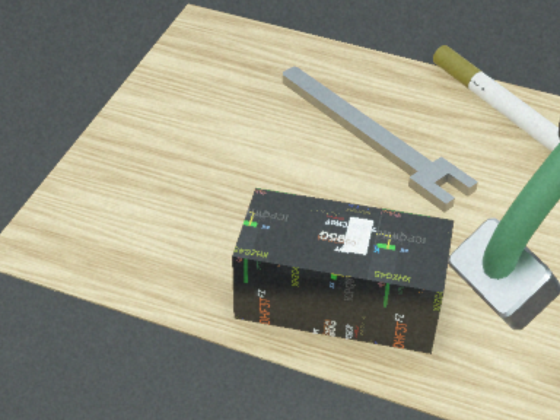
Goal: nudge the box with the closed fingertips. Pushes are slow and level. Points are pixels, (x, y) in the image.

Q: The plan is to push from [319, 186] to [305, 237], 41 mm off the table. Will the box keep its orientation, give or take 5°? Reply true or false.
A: false
